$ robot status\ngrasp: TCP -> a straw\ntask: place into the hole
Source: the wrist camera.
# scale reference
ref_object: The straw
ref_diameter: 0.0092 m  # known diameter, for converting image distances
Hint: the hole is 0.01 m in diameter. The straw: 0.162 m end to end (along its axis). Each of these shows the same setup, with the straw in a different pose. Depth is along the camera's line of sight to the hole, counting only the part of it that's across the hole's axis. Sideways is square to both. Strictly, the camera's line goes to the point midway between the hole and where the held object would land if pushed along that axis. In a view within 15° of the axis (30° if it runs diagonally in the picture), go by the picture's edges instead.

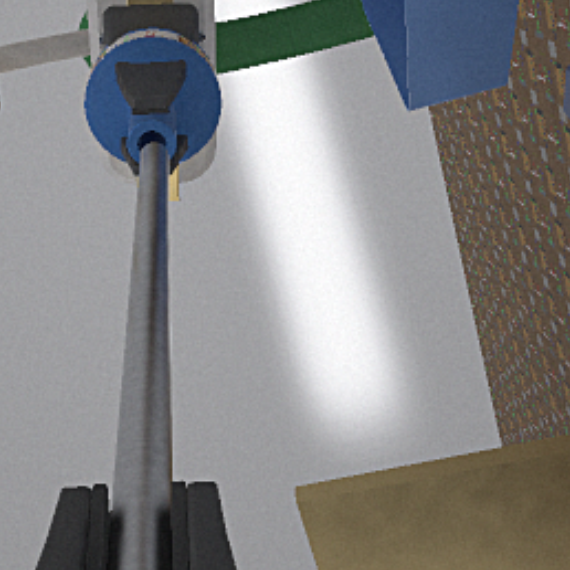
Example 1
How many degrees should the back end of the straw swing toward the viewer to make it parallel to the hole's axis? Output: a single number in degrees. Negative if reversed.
-0.3
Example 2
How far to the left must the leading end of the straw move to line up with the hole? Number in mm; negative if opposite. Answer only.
0.9
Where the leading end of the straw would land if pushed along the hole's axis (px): x=154, y=141

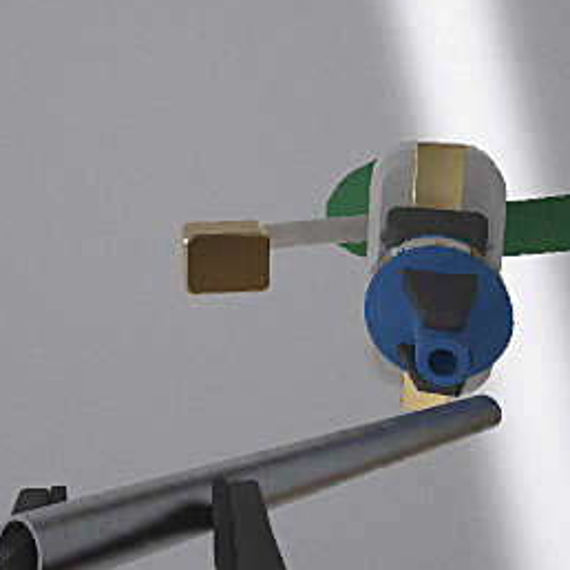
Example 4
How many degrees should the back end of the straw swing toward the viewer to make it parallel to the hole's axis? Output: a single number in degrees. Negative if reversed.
-23.8
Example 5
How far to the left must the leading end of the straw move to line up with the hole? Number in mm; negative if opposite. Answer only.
9.7
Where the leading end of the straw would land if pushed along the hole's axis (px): x=474, y=360

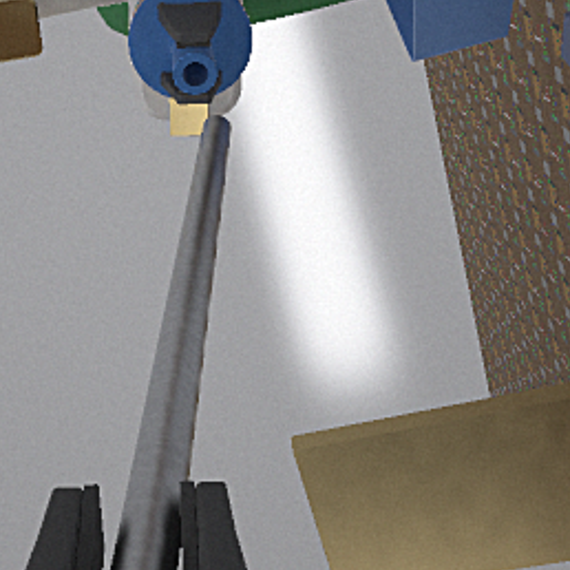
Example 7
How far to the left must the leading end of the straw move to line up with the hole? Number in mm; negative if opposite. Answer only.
4.3
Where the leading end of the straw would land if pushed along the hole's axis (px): x=206, y=74

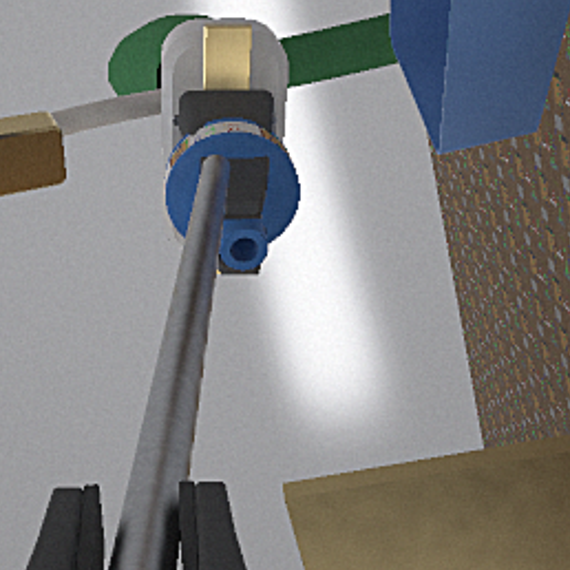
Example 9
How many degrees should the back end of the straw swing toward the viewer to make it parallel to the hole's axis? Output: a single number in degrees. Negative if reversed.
-4.7
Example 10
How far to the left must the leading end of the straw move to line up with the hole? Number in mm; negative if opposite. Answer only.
-3.8
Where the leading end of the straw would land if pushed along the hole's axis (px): x=215, y=164

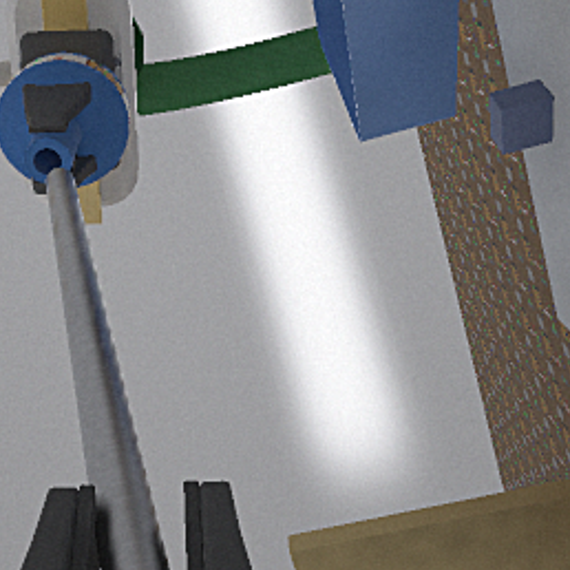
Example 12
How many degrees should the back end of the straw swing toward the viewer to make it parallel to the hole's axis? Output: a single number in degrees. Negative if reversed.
-4.8
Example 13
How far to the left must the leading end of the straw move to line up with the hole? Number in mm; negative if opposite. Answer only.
6.2
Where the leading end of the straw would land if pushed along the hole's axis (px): x=67, y=159

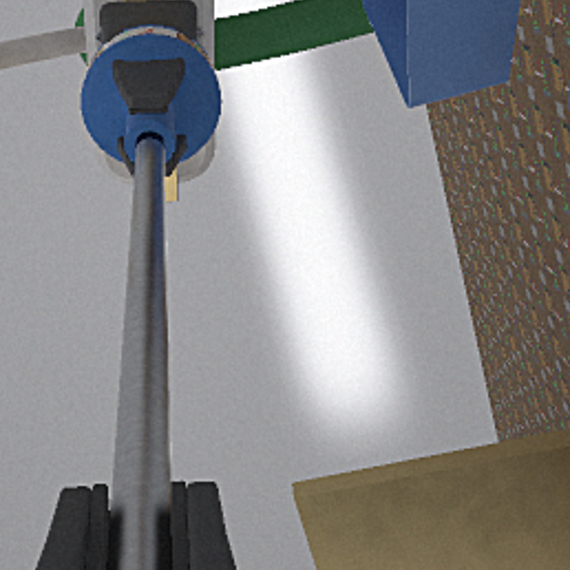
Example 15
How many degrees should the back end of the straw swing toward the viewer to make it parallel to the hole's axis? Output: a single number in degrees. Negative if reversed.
0.0
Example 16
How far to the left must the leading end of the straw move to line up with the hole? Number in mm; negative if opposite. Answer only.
0.0
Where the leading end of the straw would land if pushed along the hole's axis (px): x=150, y=144

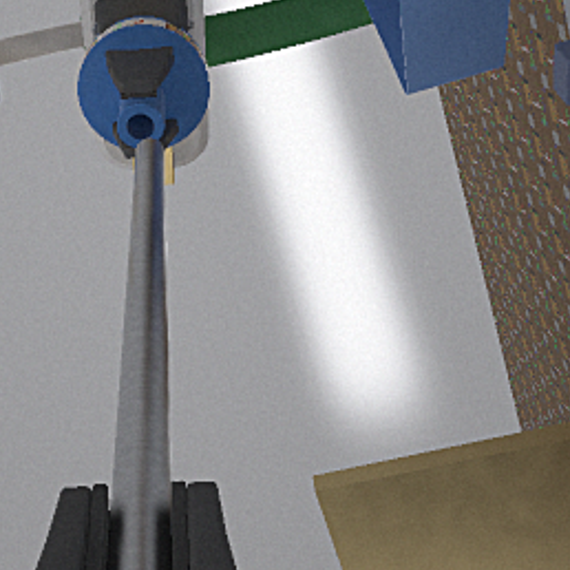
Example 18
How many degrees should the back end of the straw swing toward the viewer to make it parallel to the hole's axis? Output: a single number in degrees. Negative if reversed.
-0.1
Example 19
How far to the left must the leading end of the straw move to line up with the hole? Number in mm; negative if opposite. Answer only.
3.8
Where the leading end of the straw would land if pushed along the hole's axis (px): x=151, y=124

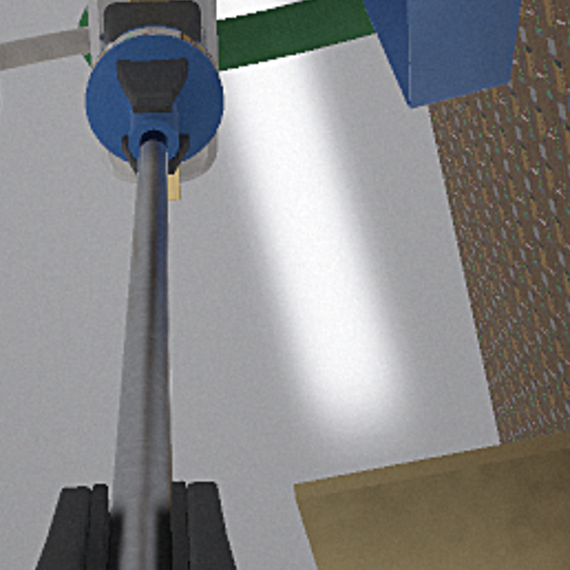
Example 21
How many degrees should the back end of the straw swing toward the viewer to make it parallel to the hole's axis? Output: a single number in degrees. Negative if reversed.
-0.2
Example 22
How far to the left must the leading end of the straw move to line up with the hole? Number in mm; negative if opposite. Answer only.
-0.2
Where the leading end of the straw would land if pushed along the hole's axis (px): x=153, y=143
